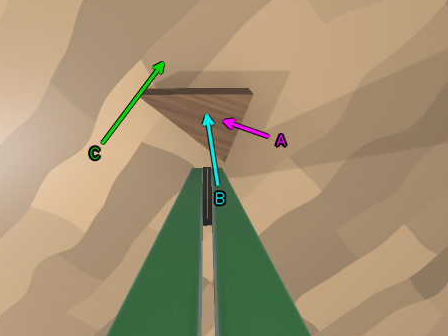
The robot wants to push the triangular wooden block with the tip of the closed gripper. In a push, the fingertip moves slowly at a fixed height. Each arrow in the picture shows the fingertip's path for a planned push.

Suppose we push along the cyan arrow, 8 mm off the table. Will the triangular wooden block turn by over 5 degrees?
Yes
